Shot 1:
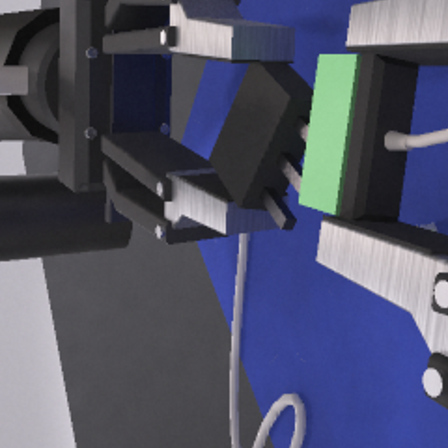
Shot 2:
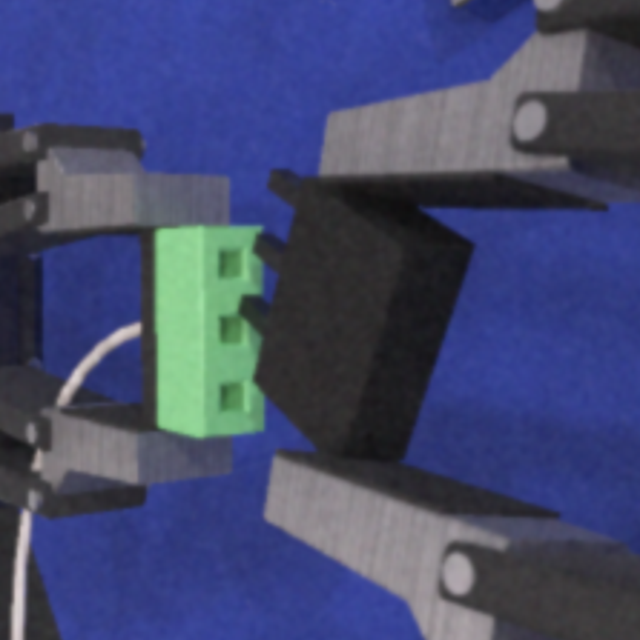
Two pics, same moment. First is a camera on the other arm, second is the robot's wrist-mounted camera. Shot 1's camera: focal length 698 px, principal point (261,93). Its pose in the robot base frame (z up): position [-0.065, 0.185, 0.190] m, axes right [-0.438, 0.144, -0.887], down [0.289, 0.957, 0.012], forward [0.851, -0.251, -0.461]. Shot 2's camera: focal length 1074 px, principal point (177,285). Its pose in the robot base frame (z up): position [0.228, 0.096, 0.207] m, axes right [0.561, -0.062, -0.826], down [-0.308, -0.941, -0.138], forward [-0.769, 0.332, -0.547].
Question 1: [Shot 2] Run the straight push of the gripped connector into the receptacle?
Not yet. Swing the gripped connector's rear end 27 degrees toward the top of the picture, pivoting on its leading end. Shift the gripped connector 16 mm toward the bottom of the picture. Then slide it straight in.

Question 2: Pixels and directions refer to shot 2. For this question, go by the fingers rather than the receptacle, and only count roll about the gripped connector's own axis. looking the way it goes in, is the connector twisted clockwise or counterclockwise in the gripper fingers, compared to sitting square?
counterclockwise

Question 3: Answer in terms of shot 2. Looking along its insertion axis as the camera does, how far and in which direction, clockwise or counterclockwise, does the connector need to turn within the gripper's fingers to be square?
It needs to turn 12° clockwise in the fingers.
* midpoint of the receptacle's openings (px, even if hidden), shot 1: (329,131)
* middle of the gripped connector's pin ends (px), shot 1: (307,188)
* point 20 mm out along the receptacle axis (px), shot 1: (287,125)
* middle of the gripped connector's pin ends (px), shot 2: (262,242)
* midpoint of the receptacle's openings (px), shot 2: (233,330)
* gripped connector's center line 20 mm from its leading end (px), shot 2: (325,295)
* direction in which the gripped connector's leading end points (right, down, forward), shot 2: [-0.45, -0.45, 0.77]
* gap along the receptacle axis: 8 mm
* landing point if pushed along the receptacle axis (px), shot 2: (237,243)
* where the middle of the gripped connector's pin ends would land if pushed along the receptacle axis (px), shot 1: (324,193)
